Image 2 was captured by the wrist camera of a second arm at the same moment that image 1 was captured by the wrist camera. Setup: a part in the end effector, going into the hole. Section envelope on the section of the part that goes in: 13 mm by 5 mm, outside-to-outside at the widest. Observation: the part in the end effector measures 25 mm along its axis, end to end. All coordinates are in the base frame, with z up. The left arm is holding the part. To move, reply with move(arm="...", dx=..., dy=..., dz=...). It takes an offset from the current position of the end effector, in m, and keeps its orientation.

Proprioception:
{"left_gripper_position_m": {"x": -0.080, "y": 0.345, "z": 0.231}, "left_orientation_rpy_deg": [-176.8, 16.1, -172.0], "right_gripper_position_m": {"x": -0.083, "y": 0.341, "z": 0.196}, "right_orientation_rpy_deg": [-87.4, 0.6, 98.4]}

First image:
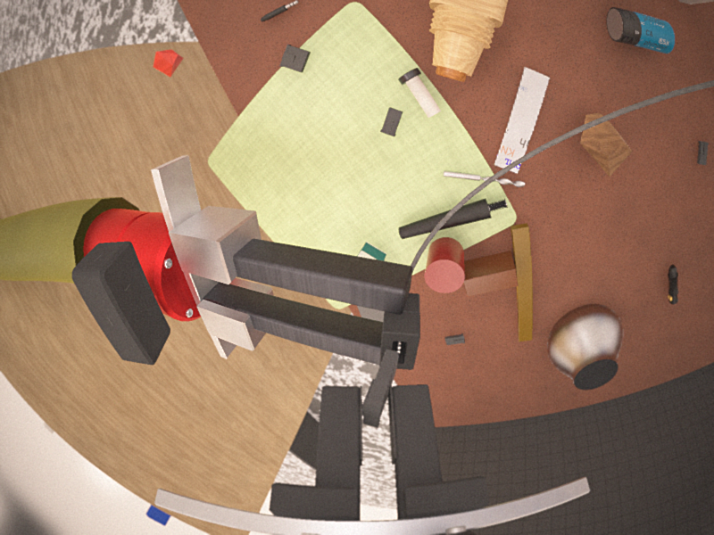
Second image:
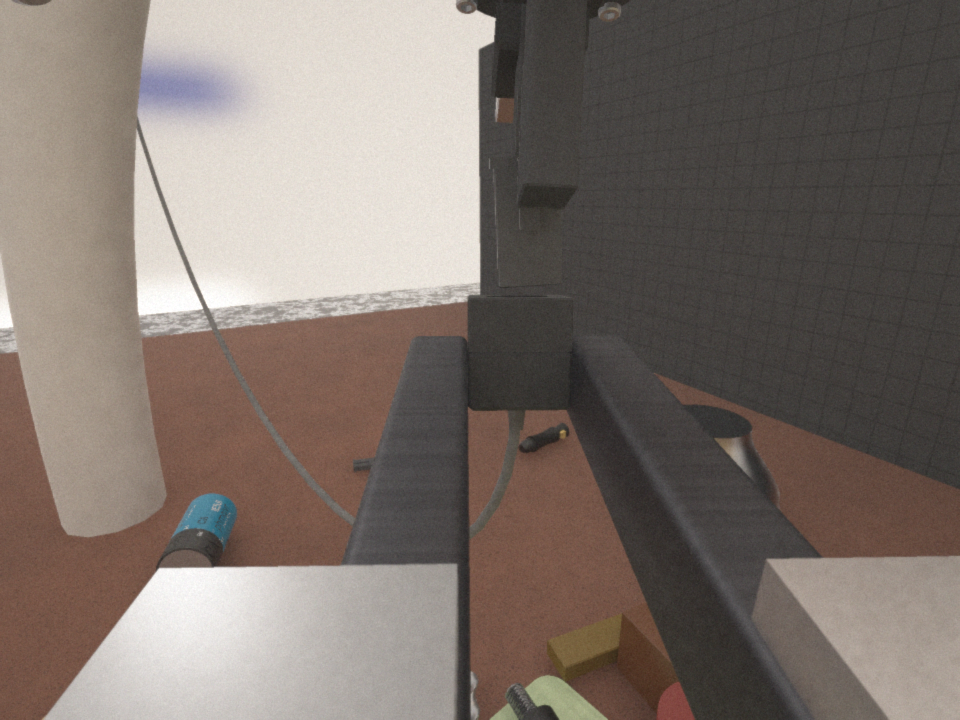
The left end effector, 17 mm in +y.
move(arm="left", dx=0.000, dy=0.017, dz=0.000)
